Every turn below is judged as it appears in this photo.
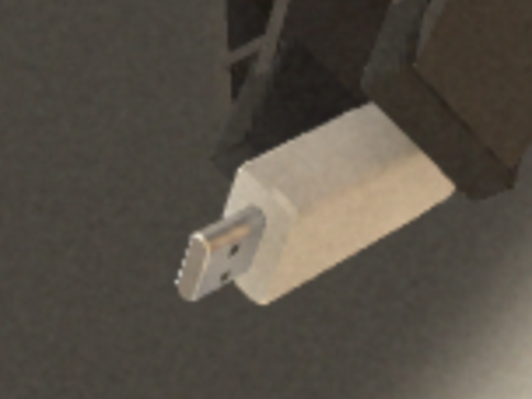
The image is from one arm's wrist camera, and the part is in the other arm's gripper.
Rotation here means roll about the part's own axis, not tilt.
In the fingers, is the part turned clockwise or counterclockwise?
counterclockwise
